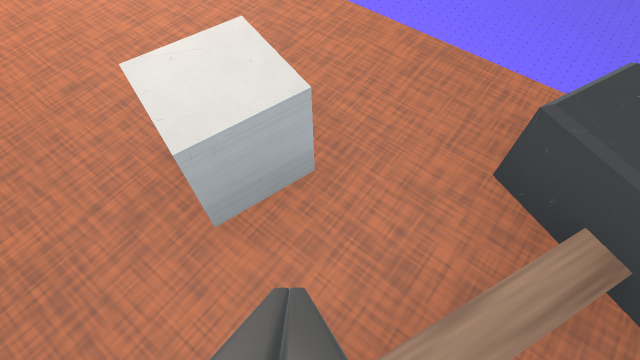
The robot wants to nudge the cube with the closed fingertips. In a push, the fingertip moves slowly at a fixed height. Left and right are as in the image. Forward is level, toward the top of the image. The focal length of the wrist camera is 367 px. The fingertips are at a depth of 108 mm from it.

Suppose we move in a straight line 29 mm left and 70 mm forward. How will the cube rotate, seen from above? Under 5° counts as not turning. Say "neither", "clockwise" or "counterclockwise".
neither

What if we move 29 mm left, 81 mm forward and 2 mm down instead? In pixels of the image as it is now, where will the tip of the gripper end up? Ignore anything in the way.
[229, 102]

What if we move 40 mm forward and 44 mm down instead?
[301, 233]
